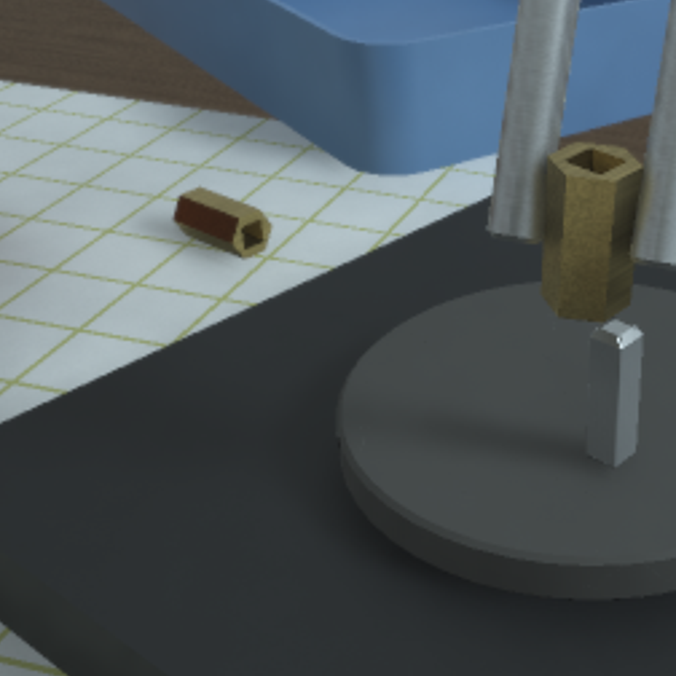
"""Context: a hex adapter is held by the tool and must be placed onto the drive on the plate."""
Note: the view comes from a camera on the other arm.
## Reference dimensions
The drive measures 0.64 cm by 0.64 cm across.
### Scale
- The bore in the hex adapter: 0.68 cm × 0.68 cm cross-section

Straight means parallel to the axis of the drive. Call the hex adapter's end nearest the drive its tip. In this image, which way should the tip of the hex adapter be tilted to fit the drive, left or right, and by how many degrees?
Right, 2 degrees
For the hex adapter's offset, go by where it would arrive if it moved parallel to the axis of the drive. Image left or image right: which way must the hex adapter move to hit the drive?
Image right
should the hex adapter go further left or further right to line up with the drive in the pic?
further right
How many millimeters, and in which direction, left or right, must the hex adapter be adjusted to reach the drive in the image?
5 mm, right
